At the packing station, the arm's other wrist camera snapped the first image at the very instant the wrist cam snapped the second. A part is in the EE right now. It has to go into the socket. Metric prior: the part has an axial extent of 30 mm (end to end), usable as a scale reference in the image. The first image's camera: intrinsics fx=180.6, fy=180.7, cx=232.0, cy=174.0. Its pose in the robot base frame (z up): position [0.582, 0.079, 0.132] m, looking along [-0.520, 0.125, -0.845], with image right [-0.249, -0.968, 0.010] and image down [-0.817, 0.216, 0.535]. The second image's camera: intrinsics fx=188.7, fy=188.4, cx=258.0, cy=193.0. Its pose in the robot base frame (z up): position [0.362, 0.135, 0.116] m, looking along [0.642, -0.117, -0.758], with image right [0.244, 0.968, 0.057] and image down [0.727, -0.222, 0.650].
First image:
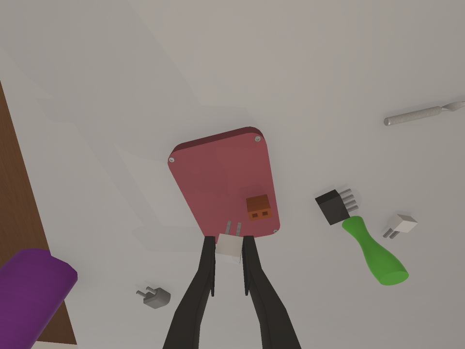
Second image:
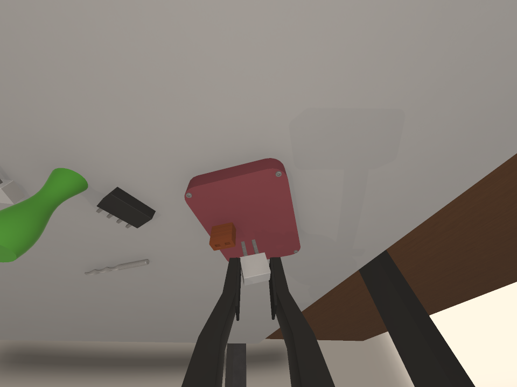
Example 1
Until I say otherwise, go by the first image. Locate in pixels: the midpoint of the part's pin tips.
[234, 222]

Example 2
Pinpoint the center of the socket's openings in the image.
[260, 214]

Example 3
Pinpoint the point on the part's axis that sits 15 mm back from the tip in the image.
[231, 239]

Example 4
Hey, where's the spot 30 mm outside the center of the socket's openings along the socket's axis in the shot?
[266, 248]

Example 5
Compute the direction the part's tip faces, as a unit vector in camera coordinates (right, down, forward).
[0.17, -0.58, 0.80]

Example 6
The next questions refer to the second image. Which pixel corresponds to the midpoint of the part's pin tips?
[248, 241]

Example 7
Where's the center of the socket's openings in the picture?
[222, 245]

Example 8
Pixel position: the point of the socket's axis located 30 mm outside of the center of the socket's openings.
[218, 284]

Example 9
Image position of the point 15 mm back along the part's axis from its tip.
[252, 258]

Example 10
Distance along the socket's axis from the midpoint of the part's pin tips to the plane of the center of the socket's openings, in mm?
2.2 mm

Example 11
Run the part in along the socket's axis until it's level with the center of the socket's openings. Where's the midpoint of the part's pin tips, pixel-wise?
[248, 239]

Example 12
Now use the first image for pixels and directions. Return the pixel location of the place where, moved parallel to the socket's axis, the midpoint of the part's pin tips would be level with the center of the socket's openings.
[234, 220]

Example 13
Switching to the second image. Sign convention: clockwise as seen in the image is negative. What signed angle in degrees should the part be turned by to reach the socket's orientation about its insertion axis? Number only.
15.9

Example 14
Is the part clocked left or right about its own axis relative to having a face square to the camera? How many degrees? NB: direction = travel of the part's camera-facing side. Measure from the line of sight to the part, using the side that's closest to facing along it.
Hard to tell from this view: probably between 4.0 degrees right and 34.0 degrees right. I'd look again from closer, or from another side.

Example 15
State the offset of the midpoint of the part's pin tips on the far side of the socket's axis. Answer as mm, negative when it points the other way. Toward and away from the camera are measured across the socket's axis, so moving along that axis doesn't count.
-8.2

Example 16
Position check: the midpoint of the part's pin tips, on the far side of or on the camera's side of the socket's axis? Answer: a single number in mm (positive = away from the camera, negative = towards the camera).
-8.2

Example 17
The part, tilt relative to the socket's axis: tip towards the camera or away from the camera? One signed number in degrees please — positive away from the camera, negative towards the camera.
4.7

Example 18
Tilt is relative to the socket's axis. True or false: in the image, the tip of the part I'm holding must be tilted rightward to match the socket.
True

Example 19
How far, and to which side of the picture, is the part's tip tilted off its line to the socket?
10.1° to the left

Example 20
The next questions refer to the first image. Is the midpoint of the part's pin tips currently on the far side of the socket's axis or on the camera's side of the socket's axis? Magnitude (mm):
3.8 mm to the far side

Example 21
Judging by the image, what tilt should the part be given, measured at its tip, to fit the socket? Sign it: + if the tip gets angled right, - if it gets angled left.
-10.8°

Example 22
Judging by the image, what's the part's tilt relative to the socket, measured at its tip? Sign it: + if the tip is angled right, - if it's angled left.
10.8°
